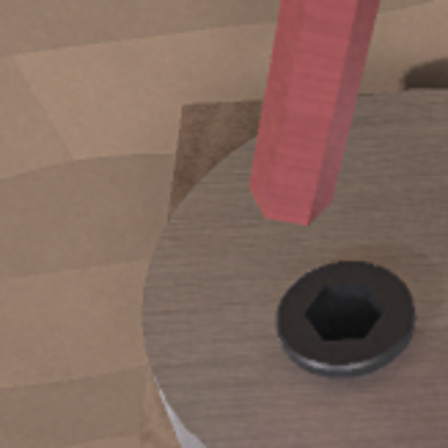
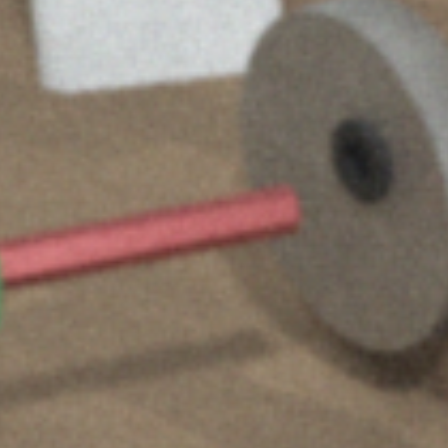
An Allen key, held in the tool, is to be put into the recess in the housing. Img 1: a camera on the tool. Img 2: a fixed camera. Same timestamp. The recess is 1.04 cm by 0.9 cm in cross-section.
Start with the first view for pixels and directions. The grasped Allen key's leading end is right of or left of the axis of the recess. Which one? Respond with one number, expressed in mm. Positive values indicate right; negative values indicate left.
-3.8

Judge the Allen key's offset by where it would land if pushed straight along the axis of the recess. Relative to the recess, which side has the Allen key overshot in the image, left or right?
Left

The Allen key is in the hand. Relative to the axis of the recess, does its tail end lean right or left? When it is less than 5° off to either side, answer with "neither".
Right

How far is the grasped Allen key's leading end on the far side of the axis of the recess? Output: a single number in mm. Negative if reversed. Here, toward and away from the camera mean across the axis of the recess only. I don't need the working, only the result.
3.8

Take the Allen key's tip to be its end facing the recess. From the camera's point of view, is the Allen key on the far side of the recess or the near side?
The far side
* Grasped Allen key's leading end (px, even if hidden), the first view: (289, 198)
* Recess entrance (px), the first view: (344, 311)
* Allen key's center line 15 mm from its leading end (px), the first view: (308, 108)
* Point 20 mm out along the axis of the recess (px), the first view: (324, 206)
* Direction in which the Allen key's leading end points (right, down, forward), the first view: [-0.27, 0.62, 0.74]
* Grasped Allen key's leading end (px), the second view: (294, 208)
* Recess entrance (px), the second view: (356, 162)
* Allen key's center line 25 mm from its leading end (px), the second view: (170, 232)
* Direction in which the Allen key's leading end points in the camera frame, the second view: [0.97, -0.18, 0.15]
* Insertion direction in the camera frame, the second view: [0.88, -0.26, 0.40]
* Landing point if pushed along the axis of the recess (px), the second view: (370, 183)
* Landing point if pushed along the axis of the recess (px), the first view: (310, 294)

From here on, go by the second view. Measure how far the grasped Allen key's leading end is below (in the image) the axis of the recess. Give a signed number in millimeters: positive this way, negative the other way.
4.7
